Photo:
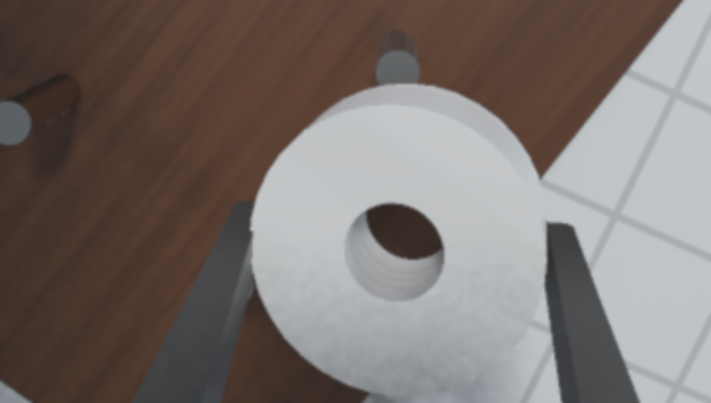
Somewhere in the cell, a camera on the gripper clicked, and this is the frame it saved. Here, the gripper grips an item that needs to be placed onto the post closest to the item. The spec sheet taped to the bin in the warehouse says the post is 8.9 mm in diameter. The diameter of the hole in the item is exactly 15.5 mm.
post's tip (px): [397, 72]
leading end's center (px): [410, 215]
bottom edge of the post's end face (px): [397, 93]
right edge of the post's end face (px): [419, 72]
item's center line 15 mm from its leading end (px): [395, 249]
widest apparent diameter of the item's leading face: 270 px
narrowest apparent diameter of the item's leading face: 254 px
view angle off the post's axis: 11°

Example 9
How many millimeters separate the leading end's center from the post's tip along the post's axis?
Hard to tell when looking along the axis: about 17 to 36 mm. A look from the side would help.
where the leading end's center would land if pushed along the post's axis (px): [407, 164]

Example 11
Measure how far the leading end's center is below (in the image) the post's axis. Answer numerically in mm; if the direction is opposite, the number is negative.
19.0

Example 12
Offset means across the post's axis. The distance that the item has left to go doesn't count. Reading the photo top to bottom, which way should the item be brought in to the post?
Toward the top

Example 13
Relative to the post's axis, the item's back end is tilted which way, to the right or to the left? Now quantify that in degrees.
left, 10°

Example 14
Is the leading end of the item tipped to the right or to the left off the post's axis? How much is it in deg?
right, 10°
